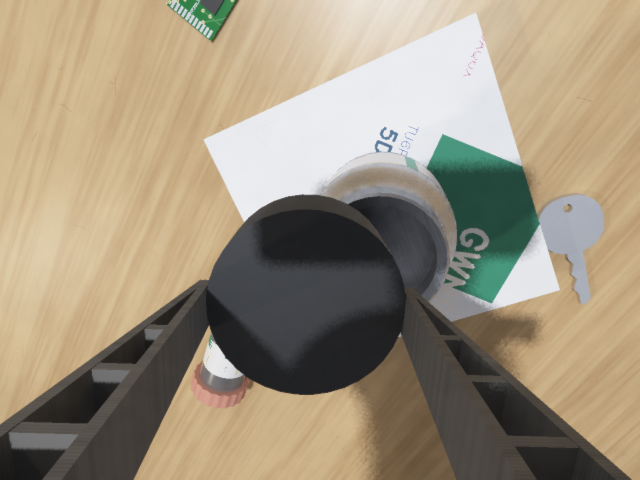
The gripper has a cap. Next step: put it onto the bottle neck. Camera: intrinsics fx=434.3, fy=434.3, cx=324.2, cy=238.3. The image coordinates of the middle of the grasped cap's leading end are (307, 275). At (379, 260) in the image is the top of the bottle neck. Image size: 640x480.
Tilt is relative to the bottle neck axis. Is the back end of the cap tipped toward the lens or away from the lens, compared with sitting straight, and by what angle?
Toward the lens, 6.6°
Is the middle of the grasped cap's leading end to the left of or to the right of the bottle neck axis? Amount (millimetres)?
left, 21 mm
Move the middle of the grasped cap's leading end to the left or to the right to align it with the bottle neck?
right
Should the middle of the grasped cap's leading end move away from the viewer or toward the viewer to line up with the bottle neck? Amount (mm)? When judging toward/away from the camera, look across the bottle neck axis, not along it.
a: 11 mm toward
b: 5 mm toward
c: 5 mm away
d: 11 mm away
b
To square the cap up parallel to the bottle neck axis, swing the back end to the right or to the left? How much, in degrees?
left, 8.0 degrees
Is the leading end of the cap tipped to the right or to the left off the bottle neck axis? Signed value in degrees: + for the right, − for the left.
-8.0
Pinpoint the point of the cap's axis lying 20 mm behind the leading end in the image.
(306, 300)
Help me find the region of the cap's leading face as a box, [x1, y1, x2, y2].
[225, 194, 389, 349]
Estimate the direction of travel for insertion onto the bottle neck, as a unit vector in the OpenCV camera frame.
[0.14, -0.33, 0.94]
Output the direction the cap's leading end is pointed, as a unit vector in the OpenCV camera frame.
[-0.02, -0.25, 0.97]
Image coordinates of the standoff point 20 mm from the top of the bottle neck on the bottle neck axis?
(378, 286)
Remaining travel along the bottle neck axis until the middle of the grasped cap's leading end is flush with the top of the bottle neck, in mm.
15 mm
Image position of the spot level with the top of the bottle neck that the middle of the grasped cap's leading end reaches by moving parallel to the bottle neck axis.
(315, 257)
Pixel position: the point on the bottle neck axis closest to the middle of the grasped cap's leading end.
(378, 278)
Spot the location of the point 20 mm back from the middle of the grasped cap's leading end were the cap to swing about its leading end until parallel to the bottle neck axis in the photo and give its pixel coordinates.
(294, 306)
